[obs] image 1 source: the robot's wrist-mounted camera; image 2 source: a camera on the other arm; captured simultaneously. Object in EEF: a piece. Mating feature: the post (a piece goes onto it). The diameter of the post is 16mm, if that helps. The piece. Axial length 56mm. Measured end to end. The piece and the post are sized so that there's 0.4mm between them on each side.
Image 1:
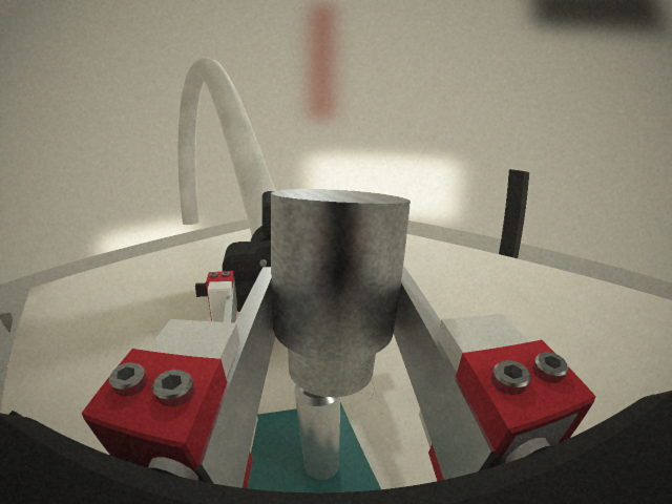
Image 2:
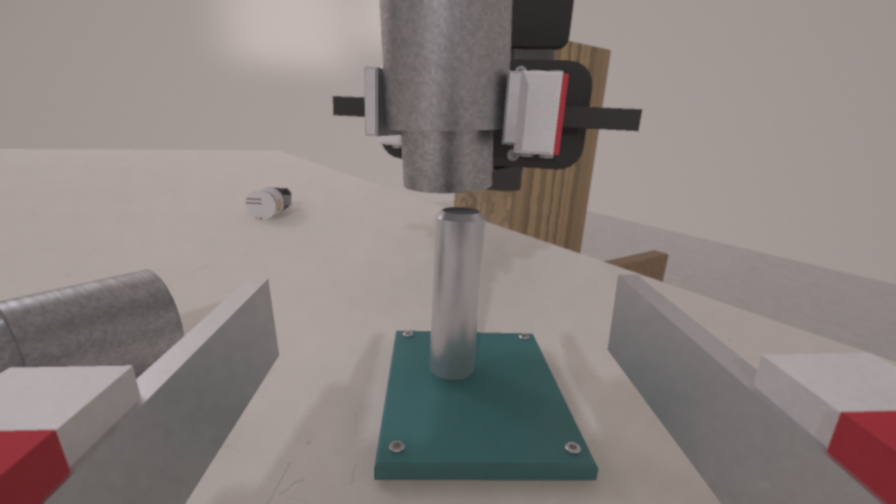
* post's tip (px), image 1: (317, 385)
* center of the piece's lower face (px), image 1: (330, 369)
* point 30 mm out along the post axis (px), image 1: (314, 312)
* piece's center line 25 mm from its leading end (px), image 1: (334, 301)
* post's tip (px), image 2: (460, 210)
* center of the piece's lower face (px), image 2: (447, 185)
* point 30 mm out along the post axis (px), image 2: (466, 111)
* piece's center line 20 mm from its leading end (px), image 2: (446, 118)
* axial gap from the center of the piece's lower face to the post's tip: 8 mm
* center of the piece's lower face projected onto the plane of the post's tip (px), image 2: (446, 209)
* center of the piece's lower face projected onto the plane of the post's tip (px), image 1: (331, 385)
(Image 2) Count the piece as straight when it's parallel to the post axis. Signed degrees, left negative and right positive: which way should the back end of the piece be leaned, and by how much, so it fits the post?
+3°
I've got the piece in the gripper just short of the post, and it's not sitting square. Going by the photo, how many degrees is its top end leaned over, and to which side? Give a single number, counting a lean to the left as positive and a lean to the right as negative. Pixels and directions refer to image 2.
3°
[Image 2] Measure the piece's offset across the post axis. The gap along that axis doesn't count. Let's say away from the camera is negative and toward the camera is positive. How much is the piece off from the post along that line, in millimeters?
-1 mm
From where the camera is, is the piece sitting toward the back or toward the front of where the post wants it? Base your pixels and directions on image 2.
back
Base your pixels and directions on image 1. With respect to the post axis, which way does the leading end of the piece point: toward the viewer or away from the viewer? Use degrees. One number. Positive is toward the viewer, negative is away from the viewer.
2
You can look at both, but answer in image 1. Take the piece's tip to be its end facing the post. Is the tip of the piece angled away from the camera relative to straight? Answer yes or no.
no
